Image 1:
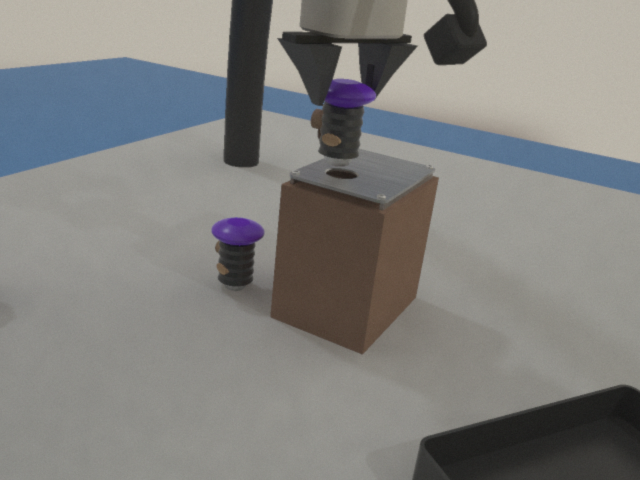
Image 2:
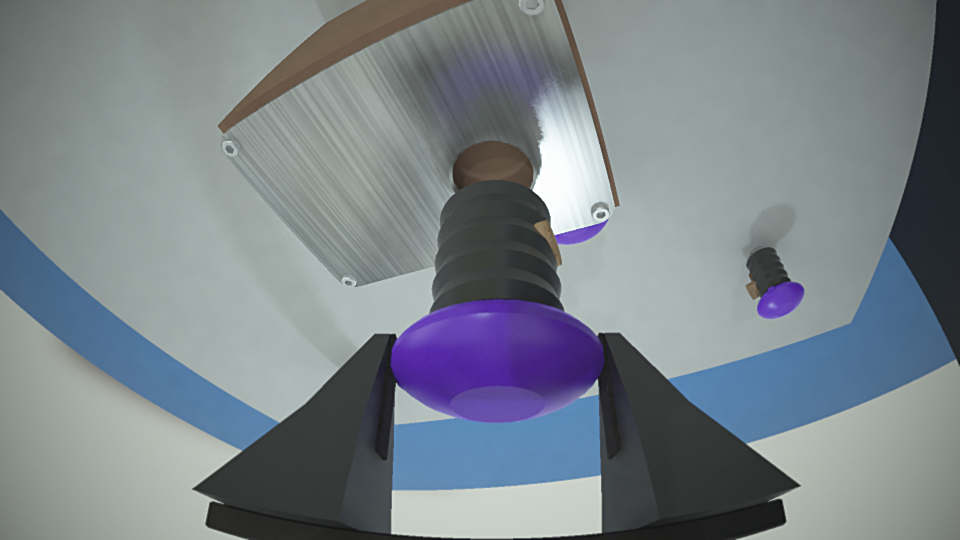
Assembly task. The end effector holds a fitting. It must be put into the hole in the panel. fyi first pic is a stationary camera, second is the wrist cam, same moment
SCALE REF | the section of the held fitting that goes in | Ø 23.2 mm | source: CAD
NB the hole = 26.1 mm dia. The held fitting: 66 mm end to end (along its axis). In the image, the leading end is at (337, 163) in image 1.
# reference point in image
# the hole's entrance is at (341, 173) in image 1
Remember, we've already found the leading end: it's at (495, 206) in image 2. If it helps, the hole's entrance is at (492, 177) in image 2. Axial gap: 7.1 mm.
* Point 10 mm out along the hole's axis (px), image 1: (343, 161)
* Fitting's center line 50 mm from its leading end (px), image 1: (344, 101)
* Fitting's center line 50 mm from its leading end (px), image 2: (497, 343)
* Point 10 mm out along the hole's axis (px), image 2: (492, 197)
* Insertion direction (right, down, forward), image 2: [0.03, -0.75, 0.66]
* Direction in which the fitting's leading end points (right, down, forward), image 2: [0.01, -0.75, 0.66]
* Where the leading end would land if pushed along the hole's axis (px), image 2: (495, 192)
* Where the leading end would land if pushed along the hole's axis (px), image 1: (336, 171)
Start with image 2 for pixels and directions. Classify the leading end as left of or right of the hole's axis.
Right
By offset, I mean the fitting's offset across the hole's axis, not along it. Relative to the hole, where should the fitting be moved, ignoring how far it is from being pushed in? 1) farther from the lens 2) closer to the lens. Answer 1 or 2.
2
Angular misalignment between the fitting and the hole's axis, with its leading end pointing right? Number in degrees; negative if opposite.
-1
